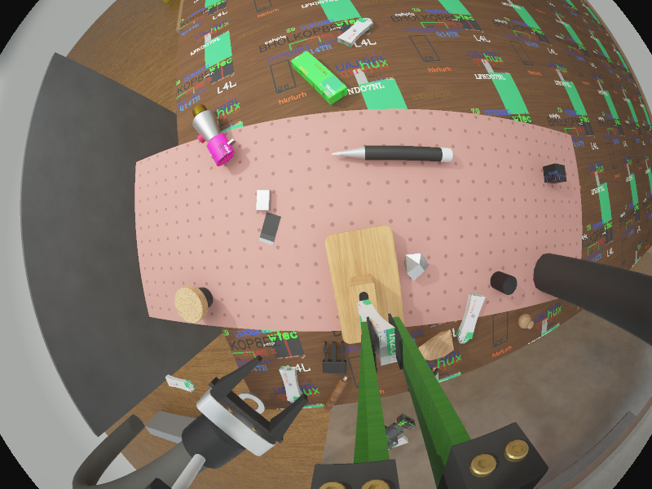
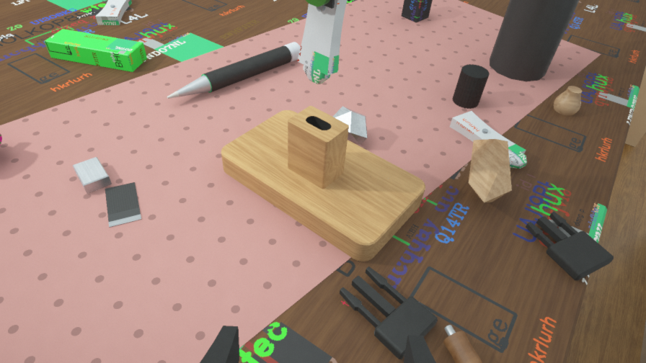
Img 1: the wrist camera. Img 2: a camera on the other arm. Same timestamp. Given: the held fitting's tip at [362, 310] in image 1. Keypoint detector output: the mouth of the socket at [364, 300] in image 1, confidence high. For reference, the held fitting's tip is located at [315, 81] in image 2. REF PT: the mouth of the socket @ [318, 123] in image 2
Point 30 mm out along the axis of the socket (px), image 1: [366, 313]
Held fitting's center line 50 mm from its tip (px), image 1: [381, 337]
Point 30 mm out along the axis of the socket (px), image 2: [321, 77]
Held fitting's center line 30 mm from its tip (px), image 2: [323, 24]
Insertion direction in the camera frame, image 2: [-0.06, 0.72, 0.70]
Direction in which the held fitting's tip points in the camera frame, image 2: [-0.15, 0.81, 0.57]
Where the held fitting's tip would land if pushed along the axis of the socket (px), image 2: [313, 123]
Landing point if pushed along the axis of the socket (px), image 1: [361, 299]
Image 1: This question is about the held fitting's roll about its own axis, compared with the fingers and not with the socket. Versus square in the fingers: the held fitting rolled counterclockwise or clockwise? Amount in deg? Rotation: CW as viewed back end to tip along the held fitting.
0°
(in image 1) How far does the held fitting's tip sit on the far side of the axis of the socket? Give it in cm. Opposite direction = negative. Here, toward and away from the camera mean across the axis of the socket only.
-0.2
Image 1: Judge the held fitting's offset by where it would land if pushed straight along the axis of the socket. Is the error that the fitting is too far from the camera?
No
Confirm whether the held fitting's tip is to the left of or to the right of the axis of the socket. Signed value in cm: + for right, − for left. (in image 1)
-0.2
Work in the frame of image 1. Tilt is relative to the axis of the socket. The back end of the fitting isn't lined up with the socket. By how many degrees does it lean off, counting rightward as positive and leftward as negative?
+10°
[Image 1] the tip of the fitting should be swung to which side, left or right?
right
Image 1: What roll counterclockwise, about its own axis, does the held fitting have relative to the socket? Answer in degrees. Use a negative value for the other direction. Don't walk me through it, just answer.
-2
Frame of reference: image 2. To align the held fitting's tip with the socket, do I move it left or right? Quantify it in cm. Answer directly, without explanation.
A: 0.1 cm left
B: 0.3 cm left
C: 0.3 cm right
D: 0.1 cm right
C
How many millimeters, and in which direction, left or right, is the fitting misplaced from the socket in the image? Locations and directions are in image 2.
3 mm, left
